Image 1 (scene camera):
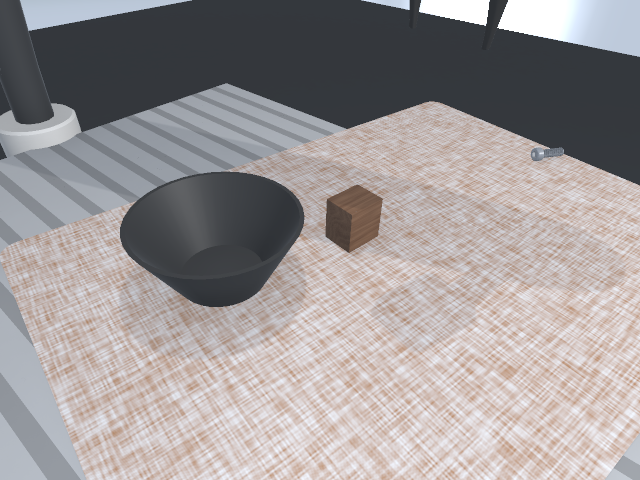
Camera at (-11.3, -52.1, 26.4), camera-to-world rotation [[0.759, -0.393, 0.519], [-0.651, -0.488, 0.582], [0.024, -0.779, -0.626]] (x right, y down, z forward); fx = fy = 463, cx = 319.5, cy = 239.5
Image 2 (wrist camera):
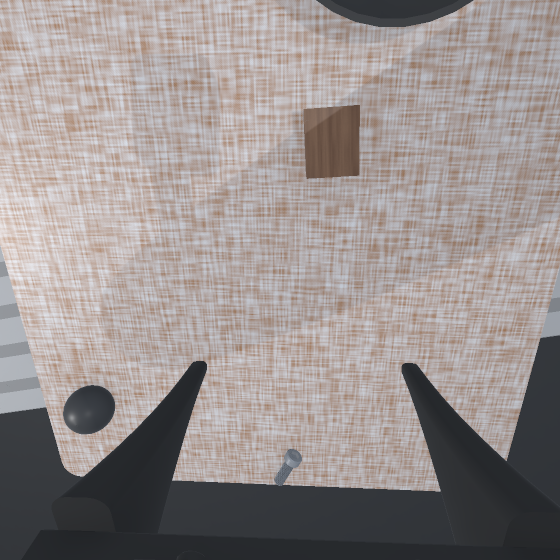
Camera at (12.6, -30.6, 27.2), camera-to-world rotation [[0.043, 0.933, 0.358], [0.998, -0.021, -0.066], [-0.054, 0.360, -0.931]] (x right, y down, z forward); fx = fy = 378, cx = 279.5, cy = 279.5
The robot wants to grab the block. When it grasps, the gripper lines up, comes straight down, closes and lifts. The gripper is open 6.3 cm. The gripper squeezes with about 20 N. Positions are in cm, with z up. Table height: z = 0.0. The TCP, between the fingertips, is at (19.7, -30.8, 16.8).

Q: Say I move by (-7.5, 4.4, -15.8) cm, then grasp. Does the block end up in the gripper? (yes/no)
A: no

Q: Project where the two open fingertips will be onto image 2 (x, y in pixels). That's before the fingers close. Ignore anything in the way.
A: (319, 124) and (419, 121)

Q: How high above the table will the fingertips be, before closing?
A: 1.0 cm

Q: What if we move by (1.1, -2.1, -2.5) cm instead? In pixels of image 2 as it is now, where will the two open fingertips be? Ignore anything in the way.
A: (174, 355) and (330, 356)

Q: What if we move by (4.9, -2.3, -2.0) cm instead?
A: (178, 438) and (325, 441)

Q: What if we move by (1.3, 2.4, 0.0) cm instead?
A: (280, 396) and (471, 399)

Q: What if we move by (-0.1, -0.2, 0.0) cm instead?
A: (200, 364) and (395, 366)
